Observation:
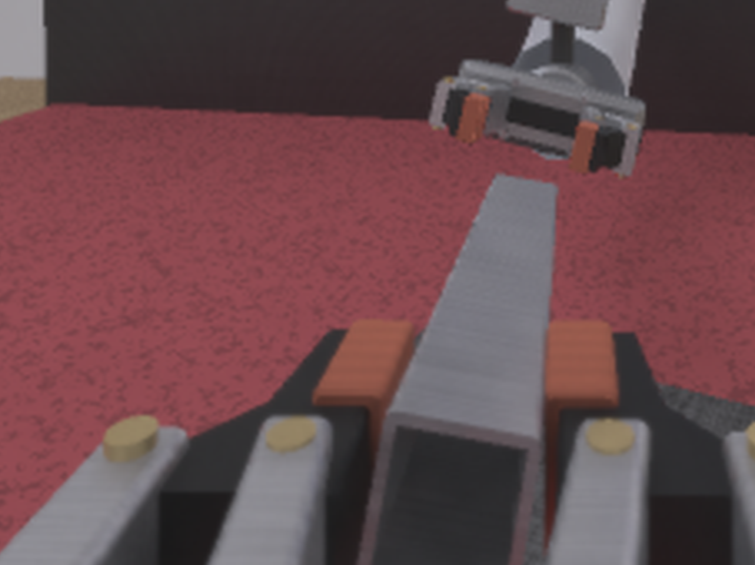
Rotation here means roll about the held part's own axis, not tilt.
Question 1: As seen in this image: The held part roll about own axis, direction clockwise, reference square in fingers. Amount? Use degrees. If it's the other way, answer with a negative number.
10
